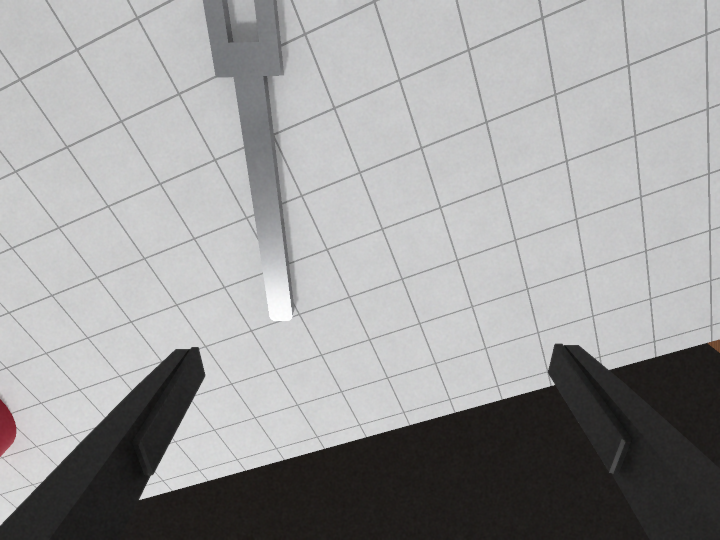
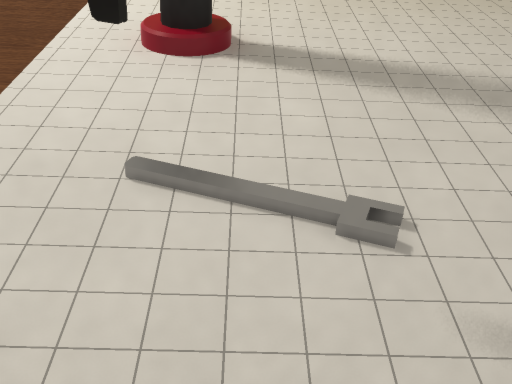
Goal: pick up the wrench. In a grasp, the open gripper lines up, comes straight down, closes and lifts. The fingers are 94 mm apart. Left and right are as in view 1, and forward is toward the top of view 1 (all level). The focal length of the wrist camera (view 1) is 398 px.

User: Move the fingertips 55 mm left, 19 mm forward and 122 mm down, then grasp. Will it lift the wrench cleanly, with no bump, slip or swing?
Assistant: Yes

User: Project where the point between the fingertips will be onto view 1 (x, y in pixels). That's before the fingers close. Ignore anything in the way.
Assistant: (265, 182)
